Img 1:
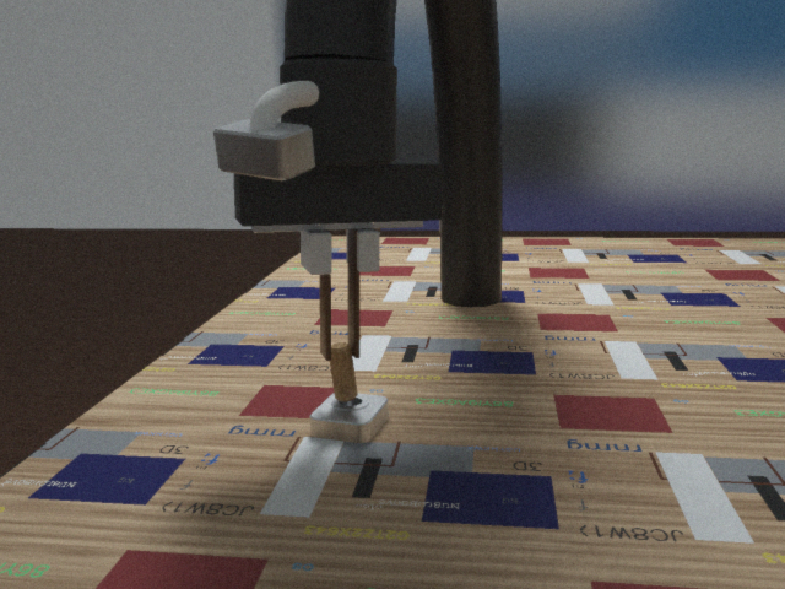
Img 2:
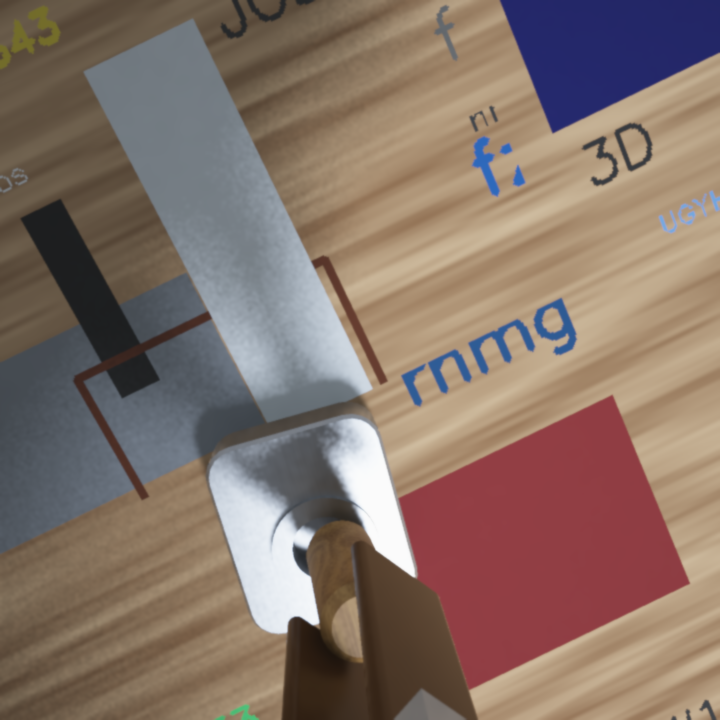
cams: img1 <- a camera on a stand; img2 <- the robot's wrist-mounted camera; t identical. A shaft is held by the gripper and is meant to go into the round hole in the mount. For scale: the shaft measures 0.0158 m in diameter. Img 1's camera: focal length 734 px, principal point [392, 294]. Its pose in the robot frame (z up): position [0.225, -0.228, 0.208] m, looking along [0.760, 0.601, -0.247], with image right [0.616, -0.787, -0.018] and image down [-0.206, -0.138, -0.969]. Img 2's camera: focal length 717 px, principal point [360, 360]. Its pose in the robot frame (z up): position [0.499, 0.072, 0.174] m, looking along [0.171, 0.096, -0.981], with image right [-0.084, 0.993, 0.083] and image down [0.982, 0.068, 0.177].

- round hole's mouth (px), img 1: [350, 401]
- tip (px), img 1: [346, 398]
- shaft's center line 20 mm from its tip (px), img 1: [342, 371]
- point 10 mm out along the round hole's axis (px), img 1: [350, 387]
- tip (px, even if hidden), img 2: [339, 550]
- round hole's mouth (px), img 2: [326, 548]
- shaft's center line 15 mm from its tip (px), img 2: [347, 575]
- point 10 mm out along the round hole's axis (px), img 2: [327, 568]
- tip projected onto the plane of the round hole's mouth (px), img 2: [339, 547]
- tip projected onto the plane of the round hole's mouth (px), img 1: [346, 400]
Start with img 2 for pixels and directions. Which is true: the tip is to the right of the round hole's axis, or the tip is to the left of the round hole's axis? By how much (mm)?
3 mm right
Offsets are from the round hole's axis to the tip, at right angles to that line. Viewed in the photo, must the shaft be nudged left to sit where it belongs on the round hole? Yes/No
Yes
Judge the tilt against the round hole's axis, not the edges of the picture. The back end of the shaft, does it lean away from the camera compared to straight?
No
